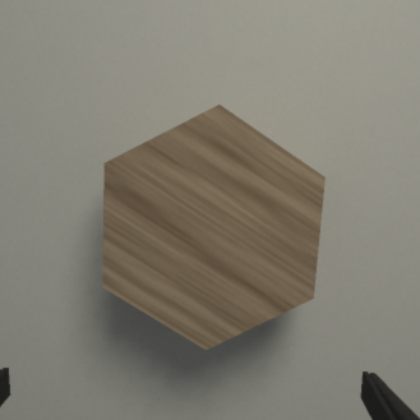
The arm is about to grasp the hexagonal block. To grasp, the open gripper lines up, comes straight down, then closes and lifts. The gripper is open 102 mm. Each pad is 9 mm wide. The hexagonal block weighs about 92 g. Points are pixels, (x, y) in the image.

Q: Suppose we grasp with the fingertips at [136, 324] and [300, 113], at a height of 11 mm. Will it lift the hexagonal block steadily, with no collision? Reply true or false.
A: true
